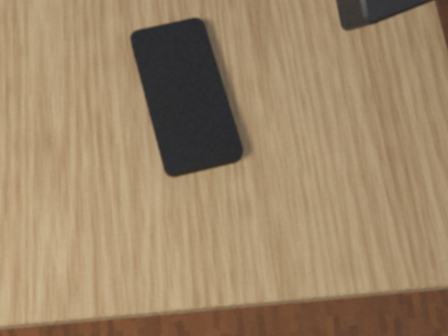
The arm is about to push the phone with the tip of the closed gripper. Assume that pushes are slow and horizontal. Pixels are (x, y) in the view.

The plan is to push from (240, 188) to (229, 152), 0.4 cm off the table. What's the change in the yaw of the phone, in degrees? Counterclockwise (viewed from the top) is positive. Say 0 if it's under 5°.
0
